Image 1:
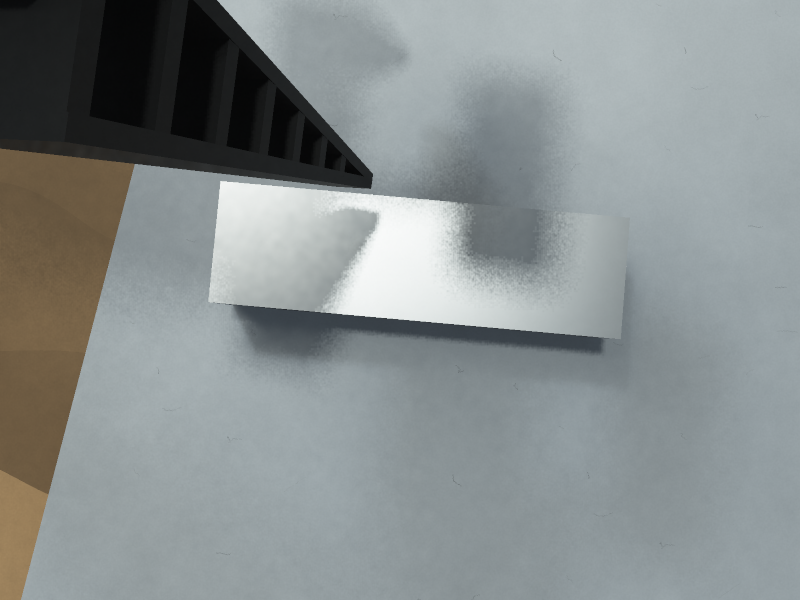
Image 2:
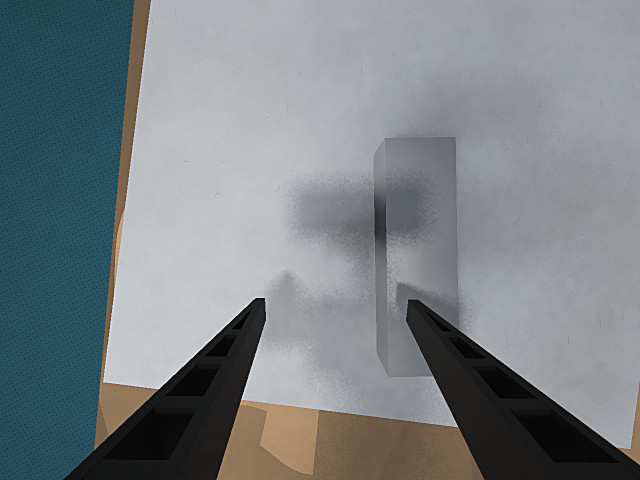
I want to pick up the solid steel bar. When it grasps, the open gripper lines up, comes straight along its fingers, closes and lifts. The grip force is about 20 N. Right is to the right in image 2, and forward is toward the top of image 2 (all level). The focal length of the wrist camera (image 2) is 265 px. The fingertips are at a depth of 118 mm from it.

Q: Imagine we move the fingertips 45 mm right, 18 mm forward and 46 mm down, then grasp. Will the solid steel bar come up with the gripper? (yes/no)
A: yes

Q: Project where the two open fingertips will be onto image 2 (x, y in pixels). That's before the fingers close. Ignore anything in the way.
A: [353, 259] and [455, 260]

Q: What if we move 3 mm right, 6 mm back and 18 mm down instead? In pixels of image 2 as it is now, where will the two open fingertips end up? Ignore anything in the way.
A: [278, 310] and [400, 311]

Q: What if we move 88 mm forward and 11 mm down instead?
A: [269, 121] and [399, 122]
